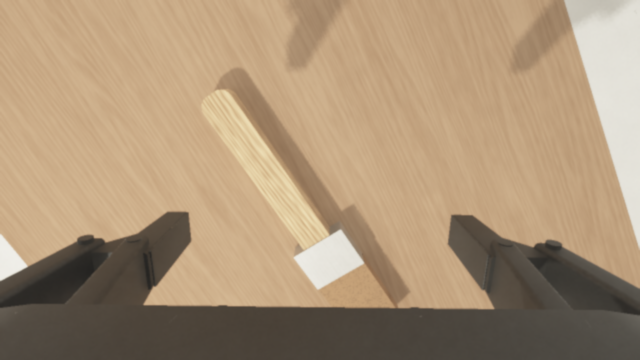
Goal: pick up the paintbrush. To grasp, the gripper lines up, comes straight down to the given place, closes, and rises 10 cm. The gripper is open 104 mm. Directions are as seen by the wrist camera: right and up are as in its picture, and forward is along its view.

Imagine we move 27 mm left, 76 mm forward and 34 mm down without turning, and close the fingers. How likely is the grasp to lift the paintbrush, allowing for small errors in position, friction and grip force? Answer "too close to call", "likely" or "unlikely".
unlikely
